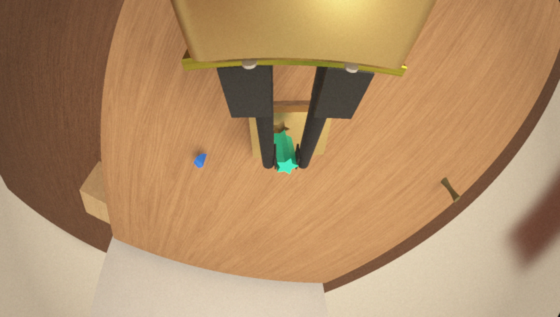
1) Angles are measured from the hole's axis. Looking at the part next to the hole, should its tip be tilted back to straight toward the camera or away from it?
Its tip should be tilted back toward the camera.
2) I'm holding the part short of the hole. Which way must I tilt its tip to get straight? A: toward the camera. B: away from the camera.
A
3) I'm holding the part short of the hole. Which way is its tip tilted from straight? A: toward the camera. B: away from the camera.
B
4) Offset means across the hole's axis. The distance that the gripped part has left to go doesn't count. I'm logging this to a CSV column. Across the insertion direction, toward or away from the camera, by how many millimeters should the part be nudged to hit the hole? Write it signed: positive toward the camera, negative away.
-3.6
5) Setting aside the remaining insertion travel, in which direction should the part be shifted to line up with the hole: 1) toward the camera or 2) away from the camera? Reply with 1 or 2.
2
